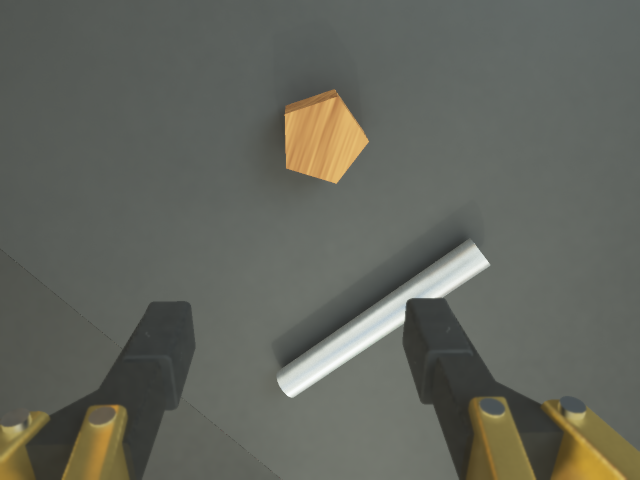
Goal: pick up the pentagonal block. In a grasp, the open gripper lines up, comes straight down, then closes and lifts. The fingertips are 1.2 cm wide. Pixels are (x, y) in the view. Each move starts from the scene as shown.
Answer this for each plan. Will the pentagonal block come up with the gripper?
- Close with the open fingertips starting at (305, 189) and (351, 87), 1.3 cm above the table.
Yes.
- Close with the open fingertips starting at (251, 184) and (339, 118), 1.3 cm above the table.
No.
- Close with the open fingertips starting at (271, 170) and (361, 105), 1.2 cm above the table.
Yes.
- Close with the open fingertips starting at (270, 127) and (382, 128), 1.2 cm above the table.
Yes.
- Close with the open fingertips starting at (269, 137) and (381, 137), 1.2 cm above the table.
Yes.
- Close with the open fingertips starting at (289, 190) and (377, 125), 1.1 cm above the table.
Yes.
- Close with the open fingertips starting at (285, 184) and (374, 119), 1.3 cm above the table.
Yes.
